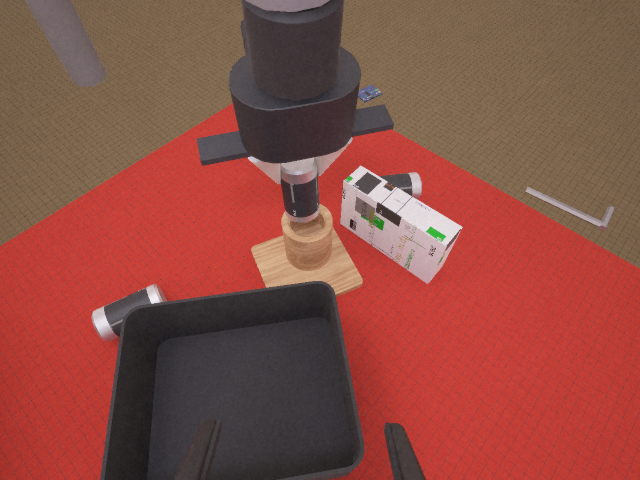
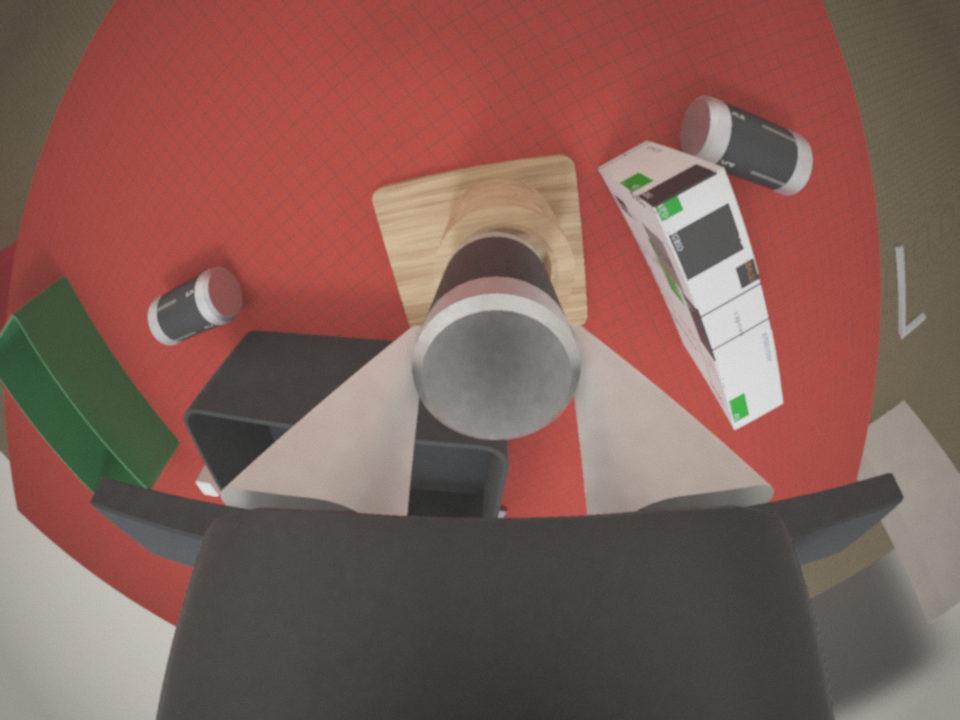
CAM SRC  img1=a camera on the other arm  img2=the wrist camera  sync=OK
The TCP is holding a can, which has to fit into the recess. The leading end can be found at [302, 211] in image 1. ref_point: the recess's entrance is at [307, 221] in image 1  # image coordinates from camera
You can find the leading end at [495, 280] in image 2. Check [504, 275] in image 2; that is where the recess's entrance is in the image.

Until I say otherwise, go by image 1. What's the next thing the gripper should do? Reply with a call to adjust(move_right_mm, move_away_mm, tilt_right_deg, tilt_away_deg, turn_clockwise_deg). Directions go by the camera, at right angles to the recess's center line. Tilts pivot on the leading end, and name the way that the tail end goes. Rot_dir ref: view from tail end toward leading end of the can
adjust(3.6, -2.4, 1, -7, 0)
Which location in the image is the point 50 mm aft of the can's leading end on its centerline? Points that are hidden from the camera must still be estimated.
[297, 166]
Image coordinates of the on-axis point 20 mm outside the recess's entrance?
[306, 207]
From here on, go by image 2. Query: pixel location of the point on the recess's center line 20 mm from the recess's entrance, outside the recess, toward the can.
[506, 303]
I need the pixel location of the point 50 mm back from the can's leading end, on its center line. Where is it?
[496, 361]
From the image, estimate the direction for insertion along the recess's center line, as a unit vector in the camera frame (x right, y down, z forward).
[0.03, -0.58, 0.81]
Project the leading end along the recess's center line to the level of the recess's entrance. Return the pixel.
[495, 266]
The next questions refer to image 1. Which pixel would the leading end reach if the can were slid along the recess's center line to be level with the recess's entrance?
[303, 219]
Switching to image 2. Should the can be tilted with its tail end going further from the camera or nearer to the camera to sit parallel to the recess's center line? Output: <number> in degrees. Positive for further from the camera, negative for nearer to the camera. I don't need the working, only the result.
7
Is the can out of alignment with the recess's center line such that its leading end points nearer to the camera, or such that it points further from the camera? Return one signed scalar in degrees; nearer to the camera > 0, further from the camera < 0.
-7
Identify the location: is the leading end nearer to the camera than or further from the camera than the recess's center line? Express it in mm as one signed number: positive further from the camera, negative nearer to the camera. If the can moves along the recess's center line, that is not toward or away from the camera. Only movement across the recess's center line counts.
-3
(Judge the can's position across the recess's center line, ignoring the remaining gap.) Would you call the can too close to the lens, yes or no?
Yes
